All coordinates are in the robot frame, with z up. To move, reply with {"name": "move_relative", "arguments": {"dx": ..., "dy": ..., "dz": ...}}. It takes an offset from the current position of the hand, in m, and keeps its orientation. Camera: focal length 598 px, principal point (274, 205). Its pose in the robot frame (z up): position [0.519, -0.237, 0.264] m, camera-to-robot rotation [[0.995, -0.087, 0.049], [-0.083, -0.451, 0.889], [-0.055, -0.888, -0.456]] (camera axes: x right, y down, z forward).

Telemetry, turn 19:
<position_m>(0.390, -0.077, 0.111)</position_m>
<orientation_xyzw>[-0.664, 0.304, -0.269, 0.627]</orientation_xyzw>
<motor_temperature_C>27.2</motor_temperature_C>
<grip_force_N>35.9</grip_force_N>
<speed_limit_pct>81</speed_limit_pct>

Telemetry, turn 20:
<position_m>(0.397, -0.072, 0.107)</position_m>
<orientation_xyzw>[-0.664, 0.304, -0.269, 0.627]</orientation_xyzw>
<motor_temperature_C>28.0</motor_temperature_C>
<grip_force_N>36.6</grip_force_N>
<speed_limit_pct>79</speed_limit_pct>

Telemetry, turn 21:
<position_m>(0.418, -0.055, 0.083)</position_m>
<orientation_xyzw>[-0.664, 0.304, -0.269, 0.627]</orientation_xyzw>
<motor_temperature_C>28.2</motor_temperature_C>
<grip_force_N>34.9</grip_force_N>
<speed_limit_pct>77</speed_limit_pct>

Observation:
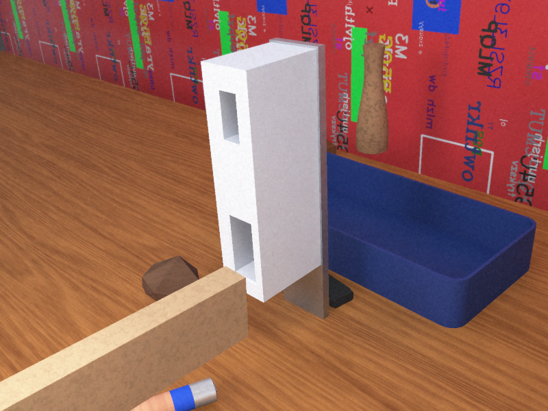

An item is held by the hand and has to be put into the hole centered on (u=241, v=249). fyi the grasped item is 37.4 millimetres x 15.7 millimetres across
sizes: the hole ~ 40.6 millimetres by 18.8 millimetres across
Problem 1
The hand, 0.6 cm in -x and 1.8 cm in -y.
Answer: {"name": "move_relative", "arguments": {"dx": -0.006, "dy": -0.018, "dz": 0.000}}
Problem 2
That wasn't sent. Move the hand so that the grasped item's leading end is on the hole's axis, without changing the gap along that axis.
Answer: {"name": "move_relative", "arguments": {"dx": -0.023, "dy": 0.027, "dz": 0.001}}
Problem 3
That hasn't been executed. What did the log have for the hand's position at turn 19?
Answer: (0.390, -0.077, 0.111)
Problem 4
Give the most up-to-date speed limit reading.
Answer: 77%
